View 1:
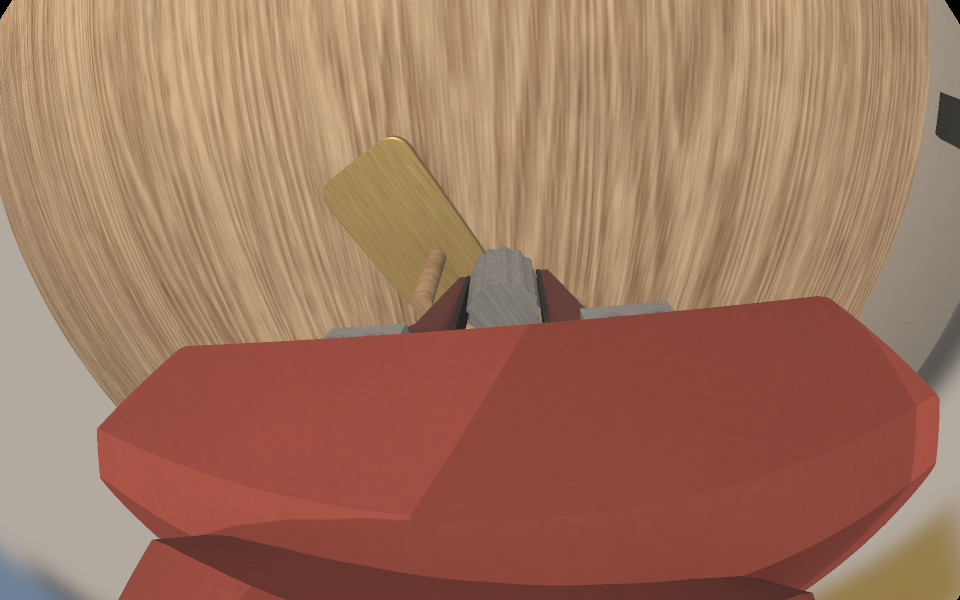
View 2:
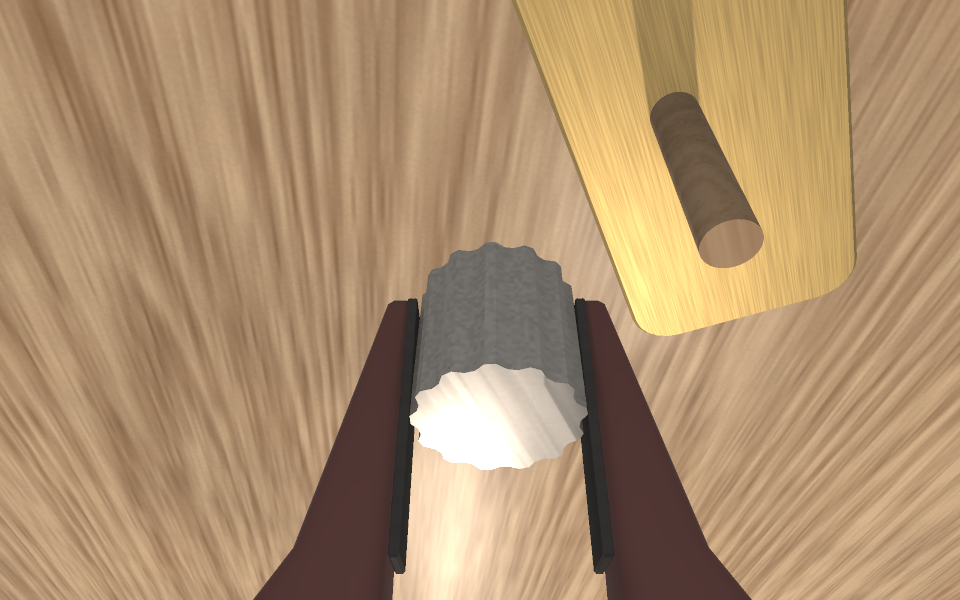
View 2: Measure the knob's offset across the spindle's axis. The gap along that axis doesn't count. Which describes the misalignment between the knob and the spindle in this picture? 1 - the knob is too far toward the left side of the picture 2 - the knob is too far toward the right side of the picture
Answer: 1
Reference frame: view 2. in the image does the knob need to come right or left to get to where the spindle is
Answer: right
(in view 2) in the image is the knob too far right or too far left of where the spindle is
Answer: too far left
